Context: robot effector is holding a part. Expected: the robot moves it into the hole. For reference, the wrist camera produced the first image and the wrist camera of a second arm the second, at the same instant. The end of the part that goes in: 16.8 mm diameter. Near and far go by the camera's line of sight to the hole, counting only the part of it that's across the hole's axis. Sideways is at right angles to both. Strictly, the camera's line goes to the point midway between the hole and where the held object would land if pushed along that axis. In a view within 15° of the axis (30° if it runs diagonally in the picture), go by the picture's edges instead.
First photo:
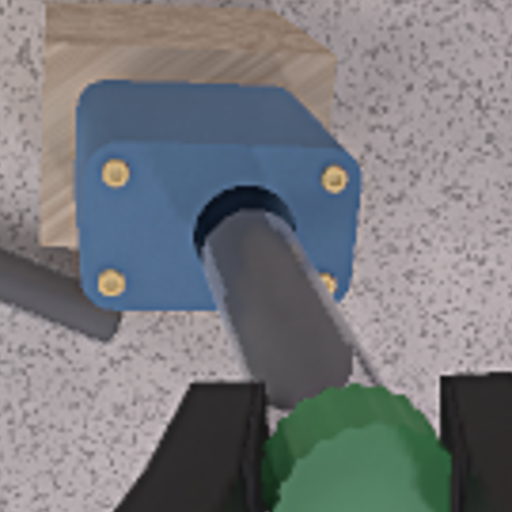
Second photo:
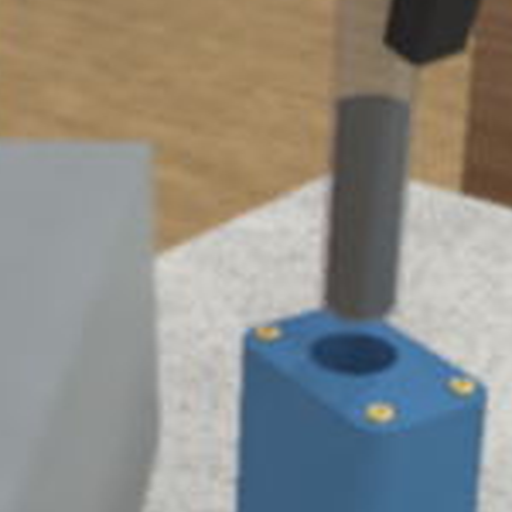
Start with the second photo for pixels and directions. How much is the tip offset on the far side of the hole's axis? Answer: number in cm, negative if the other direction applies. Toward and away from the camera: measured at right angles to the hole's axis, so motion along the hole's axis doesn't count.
-0.1
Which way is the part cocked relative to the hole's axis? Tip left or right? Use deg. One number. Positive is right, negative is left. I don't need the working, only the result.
0
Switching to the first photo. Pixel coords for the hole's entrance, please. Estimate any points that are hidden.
x=245, y=235
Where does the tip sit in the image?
x=250, y=254
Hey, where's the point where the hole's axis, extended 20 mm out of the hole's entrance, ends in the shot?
x=265, y=275
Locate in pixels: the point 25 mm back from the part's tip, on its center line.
x=277, y=311
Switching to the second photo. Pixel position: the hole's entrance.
x=353, y=353
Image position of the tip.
x=359, y=309
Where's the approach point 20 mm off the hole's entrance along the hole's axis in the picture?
x=359, y=263
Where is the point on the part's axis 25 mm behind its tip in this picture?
x=367, y=195
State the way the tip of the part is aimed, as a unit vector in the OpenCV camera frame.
[-0.07, 0.95, 0.30]
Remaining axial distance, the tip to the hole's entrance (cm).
1.0 cm
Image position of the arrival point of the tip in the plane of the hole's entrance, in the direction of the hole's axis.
x=356, y=354
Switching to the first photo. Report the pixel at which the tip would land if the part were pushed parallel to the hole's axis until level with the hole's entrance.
x=240, y=235
